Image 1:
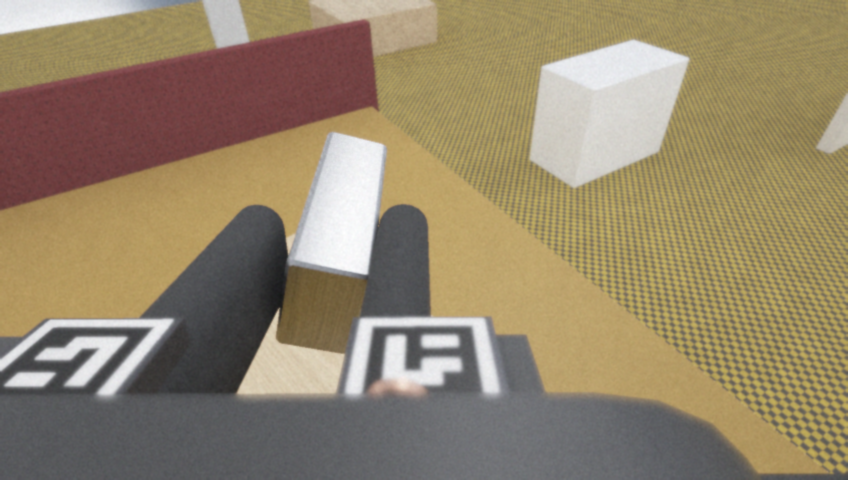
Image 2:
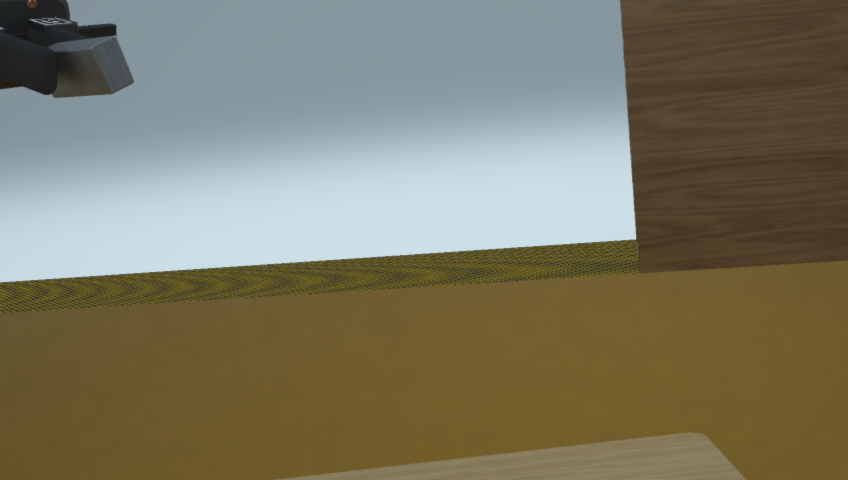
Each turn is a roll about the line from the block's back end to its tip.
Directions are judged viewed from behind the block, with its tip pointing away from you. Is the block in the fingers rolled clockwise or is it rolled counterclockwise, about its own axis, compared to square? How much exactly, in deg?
clockwise, 16.3°
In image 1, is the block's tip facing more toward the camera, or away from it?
away
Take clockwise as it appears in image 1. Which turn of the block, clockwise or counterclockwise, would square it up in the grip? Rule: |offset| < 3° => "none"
counterclockwise
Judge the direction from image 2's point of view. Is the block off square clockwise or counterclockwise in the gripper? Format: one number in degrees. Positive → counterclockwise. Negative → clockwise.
16.3
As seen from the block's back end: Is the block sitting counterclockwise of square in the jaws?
no
